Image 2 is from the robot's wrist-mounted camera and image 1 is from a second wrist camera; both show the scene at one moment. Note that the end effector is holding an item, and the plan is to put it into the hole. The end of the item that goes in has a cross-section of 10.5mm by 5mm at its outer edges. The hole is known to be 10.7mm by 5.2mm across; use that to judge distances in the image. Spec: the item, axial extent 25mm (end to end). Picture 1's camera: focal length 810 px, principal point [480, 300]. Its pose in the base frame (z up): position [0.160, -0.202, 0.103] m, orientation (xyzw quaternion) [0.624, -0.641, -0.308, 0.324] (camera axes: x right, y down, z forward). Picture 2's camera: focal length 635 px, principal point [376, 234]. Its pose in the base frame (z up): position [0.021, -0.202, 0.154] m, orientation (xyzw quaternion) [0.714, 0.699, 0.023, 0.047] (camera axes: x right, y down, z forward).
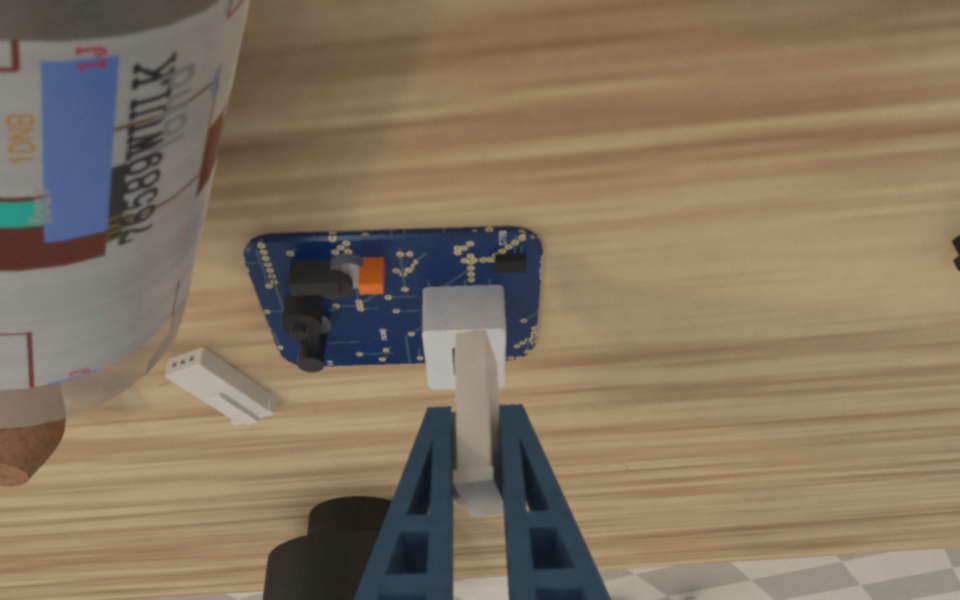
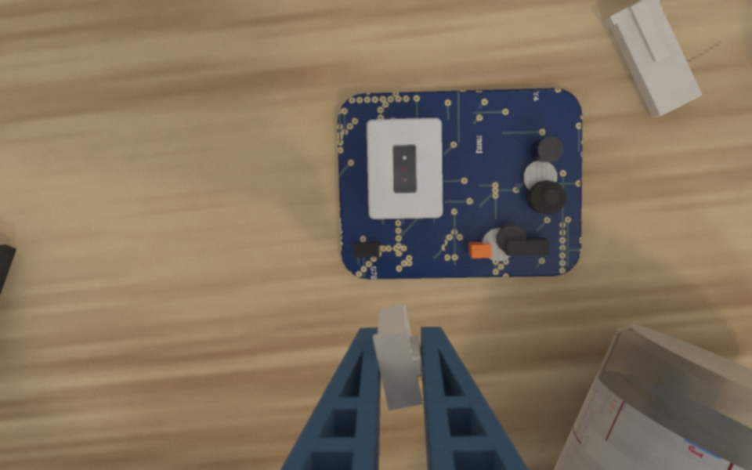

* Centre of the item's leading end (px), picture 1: [476, 348]
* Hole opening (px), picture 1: [465, 361]
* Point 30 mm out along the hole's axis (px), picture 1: [468, 501]
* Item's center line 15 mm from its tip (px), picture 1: [479, 433]
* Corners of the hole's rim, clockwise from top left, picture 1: [451, 347], [478, 346], [478, 375], [453, 376]
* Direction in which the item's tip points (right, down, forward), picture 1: [-0.03, -0.80, 0.60]
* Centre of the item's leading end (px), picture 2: [397, 331]
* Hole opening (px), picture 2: [404, 168]
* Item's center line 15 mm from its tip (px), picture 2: [397, 352]
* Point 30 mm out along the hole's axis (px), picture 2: [406, 168]
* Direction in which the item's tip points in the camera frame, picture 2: [0.03, -0.10, 0.99]
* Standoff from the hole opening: 18 mm
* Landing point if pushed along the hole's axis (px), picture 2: [397, 311]
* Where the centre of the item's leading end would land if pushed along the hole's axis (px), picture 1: [473, 261]
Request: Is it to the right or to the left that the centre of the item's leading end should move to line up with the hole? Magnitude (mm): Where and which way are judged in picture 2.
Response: 1 mm right
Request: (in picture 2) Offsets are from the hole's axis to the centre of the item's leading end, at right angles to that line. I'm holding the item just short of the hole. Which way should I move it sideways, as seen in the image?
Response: Right.
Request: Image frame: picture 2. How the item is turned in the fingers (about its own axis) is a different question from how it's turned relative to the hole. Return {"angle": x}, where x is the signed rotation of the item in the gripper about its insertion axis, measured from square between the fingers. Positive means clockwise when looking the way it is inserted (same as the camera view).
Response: {"angle": -10.5}
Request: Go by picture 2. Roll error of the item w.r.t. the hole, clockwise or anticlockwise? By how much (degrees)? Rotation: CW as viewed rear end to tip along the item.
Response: 10.5° anticlockwise
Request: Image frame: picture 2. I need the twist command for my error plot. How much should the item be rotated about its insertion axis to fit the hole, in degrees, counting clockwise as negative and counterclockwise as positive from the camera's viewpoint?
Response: -10.5°
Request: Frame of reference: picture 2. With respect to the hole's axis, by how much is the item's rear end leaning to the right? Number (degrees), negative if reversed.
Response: 0.0
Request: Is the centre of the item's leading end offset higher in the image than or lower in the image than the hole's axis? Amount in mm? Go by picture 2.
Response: 32 mm lower
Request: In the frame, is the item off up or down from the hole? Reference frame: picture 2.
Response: down
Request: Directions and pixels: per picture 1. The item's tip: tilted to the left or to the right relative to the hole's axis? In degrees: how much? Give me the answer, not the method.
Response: 0.0°
